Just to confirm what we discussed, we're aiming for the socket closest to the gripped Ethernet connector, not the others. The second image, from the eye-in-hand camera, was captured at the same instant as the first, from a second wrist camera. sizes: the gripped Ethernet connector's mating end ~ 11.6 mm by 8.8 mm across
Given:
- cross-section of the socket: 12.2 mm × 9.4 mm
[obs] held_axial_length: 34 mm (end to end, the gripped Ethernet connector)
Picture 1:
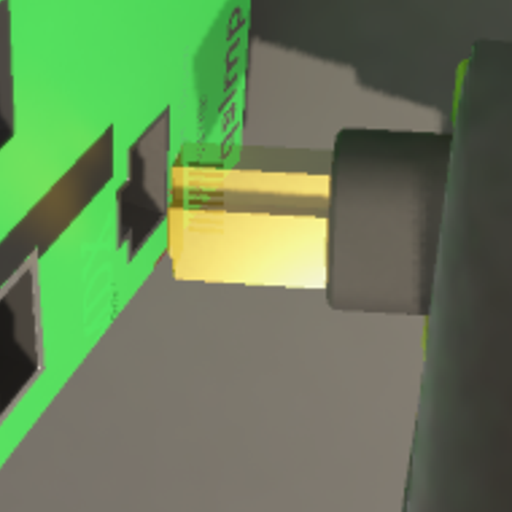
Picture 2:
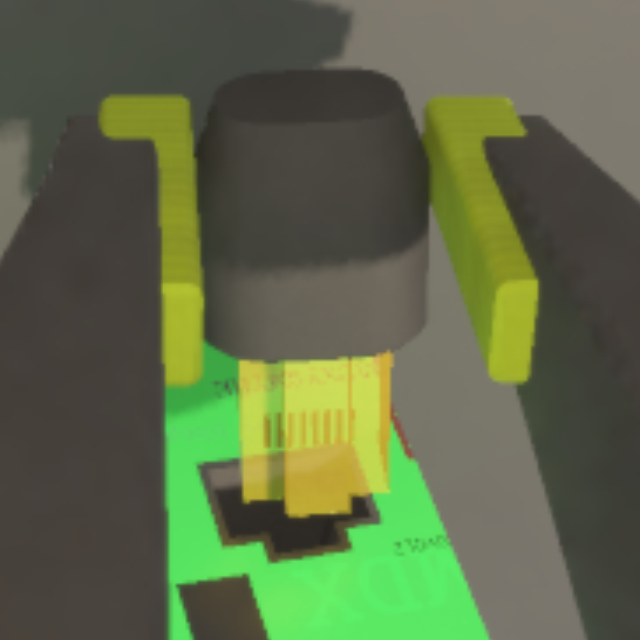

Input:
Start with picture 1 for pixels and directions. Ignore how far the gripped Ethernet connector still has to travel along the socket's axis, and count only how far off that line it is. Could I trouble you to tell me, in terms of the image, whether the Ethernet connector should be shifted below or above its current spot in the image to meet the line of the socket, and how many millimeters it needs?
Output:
Above, 2 mm
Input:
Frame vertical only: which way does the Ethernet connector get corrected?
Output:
Toward the top
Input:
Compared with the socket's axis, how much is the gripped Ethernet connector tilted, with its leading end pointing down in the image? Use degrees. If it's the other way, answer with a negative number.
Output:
14
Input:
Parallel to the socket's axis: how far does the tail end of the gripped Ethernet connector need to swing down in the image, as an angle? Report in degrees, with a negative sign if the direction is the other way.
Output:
14
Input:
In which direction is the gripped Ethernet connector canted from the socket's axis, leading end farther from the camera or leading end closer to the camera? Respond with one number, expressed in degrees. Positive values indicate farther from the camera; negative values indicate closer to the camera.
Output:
-10
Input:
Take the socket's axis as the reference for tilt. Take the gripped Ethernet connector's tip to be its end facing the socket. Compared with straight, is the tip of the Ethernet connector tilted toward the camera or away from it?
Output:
The tip is tilted 10° toward the camera.
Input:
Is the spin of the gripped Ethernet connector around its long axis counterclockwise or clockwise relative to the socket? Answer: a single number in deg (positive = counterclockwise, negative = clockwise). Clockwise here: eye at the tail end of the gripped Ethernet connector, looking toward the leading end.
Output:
-13
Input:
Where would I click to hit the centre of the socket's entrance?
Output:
[148, 184]
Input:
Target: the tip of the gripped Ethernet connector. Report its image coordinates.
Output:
[177, 209]
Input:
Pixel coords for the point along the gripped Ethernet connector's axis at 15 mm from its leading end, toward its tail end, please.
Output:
[332, 219]
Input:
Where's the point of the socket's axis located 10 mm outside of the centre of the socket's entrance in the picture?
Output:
[241, 213]
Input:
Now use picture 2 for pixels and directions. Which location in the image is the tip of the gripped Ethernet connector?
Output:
[312, 474]
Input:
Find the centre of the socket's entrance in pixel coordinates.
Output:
[289, 493]
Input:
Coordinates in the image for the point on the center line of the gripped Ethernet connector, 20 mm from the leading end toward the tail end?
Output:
[311, 266]
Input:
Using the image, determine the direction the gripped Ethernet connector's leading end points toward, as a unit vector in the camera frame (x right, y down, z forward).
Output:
[0.06, 0.90, 0.44]
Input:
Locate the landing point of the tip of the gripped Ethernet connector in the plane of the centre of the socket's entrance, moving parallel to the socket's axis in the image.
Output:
[305, 500]
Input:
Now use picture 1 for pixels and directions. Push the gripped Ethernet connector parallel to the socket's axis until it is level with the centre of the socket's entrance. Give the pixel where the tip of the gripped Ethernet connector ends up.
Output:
[143, 199]
